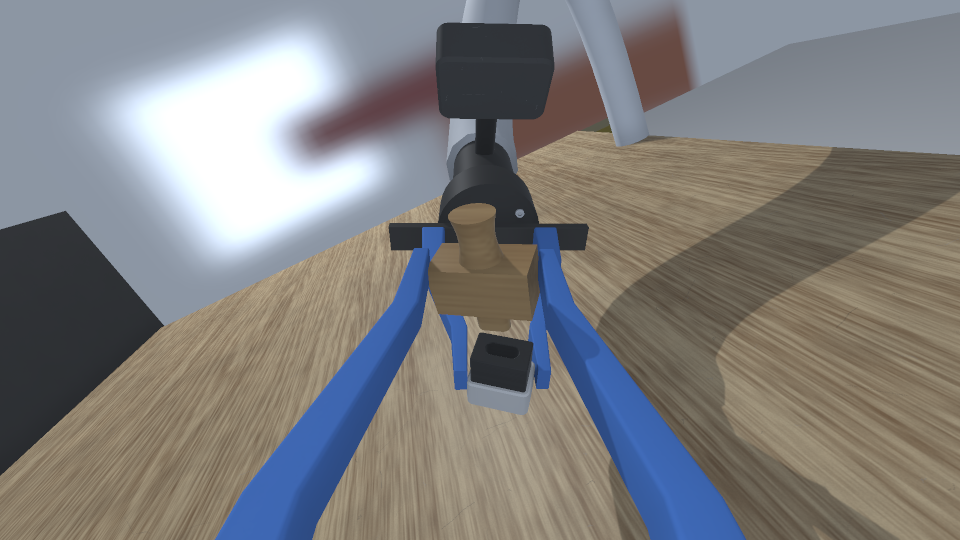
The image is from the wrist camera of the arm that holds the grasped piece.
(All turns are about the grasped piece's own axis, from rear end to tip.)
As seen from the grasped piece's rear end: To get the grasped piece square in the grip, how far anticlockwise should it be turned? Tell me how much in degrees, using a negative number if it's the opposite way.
16.1
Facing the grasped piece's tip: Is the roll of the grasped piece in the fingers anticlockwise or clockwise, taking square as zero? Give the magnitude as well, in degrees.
Anticlockwise, 16.1 degrees
